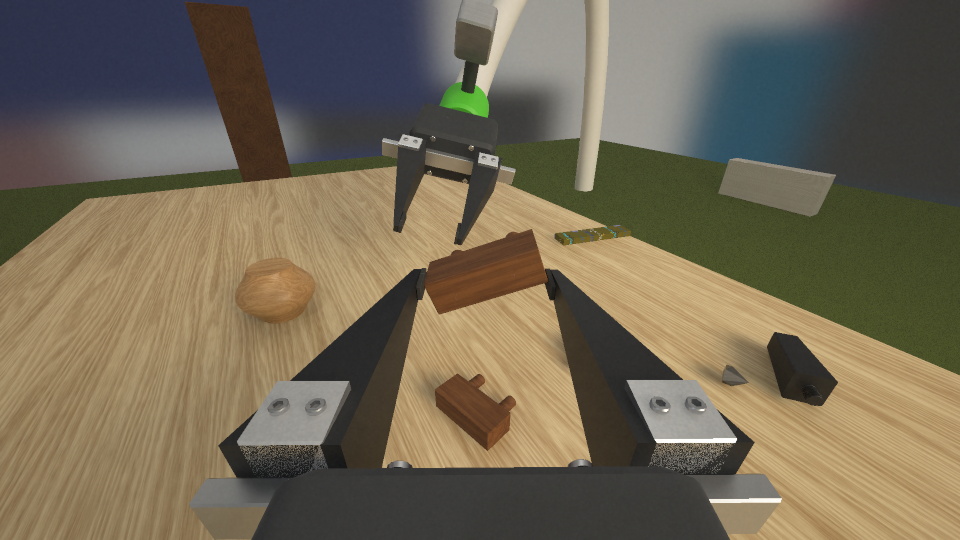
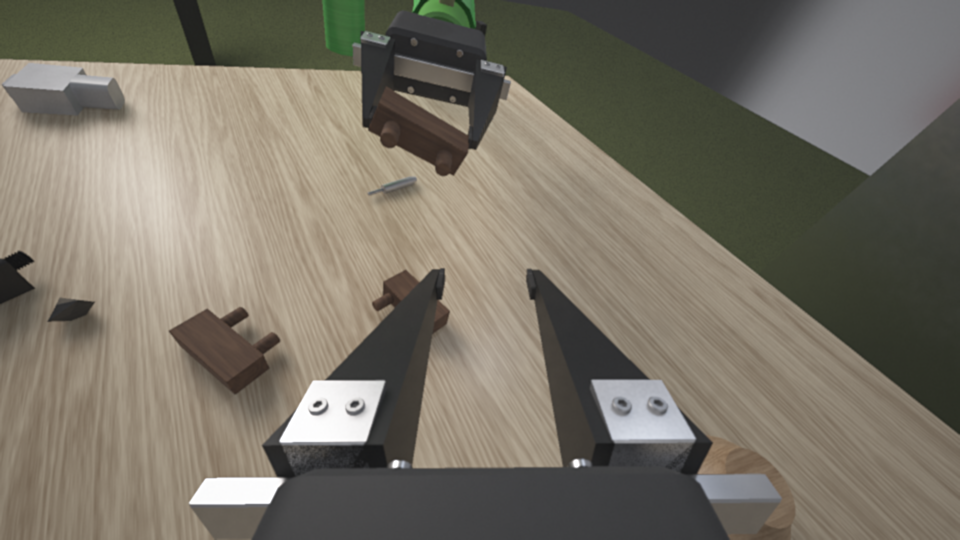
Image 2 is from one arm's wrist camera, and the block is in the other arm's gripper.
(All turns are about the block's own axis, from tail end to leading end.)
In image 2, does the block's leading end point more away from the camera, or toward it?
toward

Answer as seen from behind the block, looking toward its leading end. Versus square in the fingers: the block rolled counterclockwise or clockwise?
counterclockwise
